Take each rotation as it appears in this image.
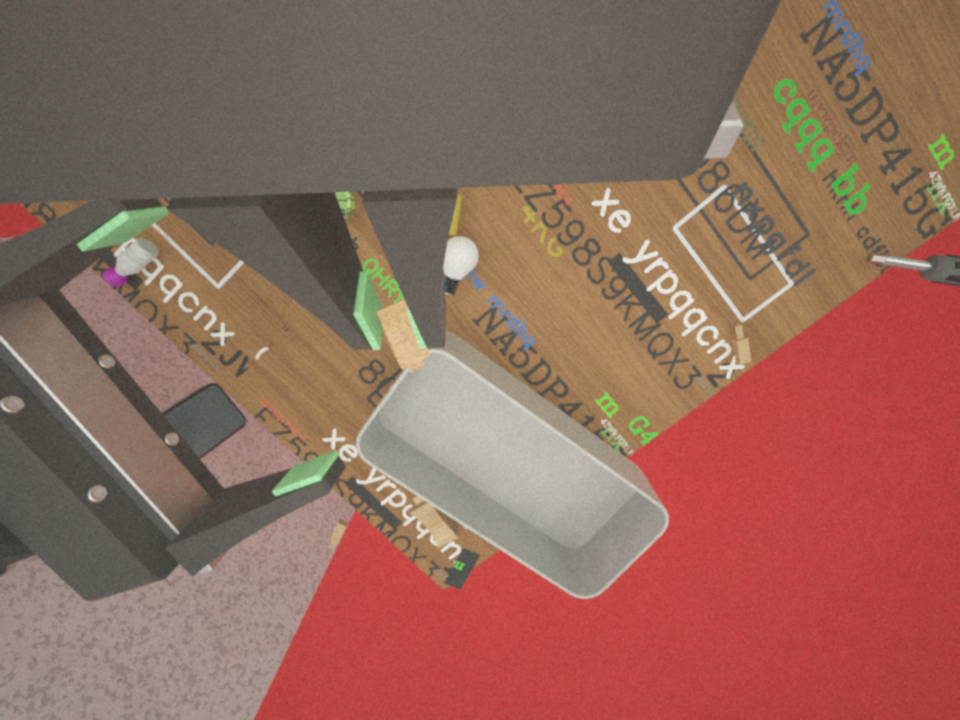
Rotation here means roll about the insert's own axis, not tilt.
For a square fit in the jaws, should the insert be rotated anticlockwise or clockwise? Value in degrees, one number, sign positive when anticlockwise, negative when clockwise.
-28
